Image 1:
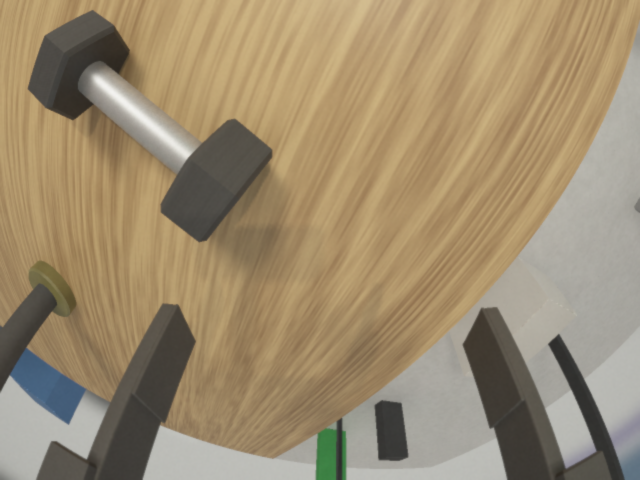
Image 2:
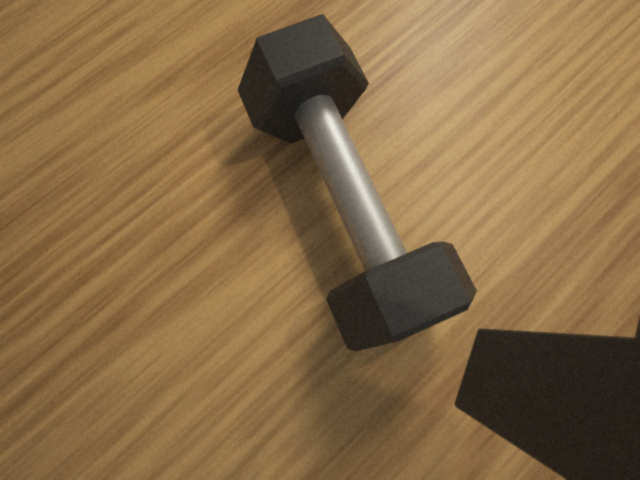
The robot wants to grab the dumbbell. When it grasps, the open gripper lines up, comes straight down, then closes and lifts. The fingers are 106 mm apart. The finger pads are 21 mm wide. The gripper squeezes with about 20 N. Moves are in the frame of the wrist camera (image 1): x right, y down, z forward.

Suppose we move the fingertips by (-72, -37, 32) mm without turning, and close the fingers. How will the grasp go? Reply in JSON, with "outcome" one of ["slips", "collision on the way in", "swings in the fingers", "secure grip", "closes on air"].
{"outcome": "closes on air"}

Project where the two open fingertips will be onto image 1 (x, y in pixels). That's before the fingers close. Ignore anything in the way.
(105, 230) and (284, 230)

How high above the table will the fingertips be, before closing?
74 mm

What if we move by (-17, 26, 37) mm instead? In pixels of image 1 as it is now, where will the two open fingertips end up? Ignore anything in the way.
(195, 347) and (399, 356)

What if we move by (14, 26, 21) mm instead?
(242, 366) and (468, 362)

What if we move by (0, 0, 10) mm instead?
(198, 317) and (459, 320)

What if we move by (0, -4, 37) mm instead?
(219, 295) and (434, 298)
